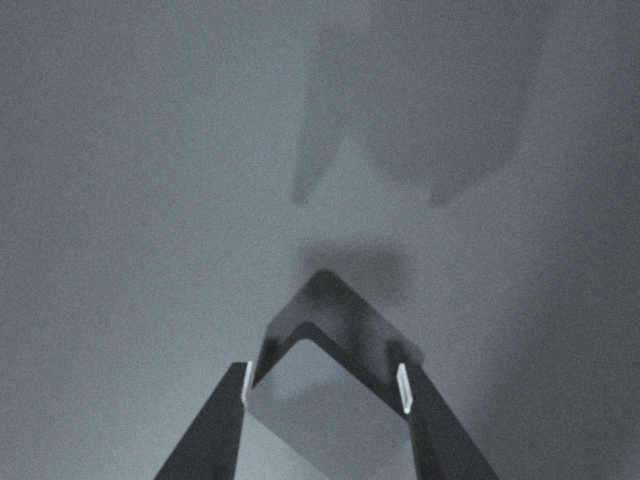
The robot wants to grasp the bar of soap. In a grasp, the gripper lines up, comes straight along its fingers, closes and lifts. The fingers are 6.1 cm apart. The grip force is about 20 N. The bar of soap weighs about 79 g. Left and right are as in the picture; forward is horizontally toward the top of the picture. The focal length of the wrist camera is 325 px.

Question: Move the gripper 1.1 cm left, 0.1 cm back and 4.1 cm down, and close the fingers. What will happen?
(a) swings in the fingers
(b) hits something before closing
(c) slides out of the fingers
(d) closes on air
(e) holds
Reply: c

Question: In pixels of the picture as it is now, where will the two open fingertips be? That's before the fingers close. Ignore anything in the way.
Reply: (249, 329) and (361, 331)

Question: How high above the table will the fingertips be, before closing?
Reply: 1.1 cm

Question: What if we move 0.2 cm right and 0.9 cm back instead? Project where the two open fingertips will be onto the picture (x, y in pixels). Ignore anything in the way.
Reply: (258, 387) and (402, 390)

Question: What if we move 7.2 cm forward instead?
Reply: (248, 195) and (404, 197)
